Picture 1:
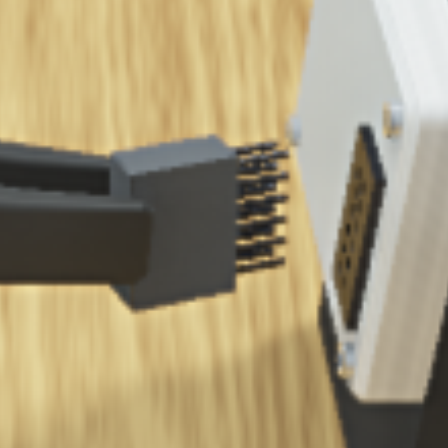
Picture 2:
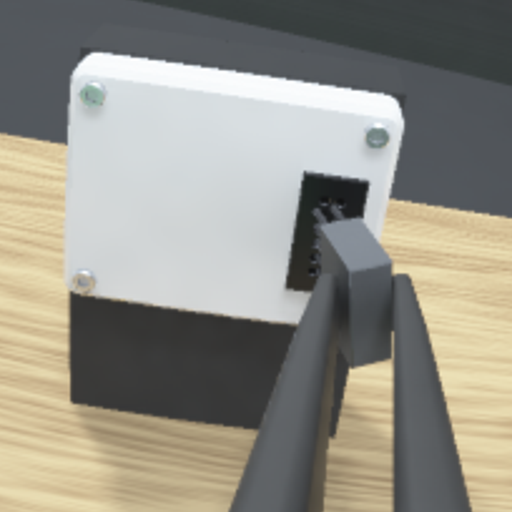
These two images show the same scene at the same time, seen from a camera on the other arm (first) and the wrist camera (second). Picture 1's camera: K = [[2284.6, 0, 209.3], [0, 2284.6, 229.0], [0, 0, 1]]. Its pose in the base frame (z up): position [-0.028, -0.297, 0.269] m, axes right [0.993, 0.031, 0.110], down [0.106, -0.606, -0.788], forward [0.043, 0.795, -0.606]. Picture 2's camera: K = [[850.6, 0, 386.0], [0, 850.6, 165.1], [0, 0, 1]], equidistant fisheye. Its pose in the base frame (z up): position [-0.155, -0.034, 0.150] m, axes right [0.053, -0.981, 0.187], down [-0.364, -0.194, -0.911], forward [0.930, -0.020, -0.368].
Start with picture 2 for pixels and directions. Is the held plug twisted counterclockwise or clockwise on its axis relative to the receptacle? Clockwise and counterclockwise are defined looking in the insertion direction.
counterclockwise

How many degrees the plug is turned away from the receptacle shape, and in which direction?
12° counterclockwise

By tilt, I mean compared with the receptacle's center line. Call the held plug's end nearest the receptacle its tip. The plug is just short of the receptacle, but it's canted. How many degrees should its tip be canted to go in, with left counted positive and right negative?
-17°

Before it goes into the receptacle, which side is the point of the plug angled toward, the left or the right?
It's angled toward the left.

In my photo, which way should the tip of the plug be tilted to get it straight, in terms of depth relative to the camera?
Away from the camera

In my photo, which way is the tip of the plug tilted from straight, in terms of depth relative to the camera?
Toward the camera

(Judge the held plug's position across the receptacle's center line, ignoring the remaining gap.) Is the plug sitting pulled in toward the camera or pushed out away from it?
Pulled in toward the camera, 3.8 mm.
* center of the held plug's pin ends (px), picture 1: (280, 203)
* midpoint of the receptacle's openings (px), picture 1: (351, 228)
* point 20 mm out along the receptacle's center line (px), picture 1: (217, 225)
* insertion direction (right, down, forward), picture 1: [0.99, 0.02, 0.15]
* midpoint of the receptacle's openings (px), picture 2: (326, 238)
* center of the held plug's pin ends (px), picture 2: (326, 247)
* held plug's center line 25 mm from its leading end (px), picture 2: (371, 316)
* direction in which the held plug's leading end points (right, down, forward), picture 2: [-0.38, -0.42, 0.83]
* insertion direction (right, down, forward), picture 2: [-0.08, -0.39, 0.92]
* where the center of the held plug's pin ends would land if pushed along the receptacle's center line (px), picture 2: (325, 222)
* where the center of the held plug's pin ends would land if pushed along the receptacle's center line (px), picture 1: (354, 205)
